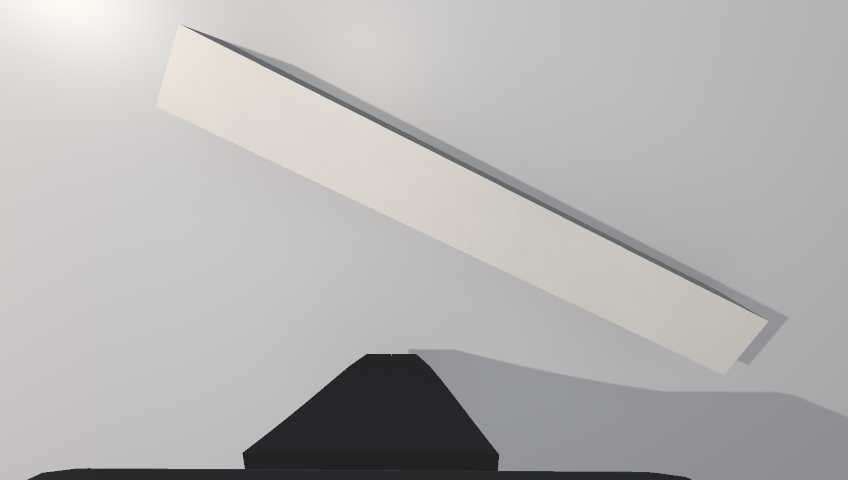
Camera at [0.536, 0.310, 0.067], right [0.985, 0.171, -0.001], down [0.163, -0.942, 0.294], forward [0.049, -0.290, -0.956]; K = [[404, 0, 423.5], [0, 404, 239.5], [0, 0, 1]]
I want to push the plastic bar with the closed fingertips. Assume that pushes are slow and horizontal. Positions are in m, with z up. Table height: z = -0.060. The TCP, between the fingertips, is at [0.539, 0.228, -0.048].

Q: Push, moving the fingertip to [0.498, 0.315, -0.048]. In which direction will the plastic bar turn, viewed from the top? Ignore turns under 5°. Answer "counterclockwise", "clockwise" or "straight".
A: clockwise

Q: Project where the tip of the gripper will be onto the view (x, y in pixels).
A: [286, 68]

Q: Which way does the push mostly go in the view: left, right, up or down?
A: up

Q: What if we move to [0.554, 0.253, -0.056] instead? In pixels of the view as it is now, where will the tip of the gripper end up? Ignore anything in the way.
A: [448, 302]

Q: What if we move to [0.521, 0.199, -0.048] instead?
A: [326, 436]
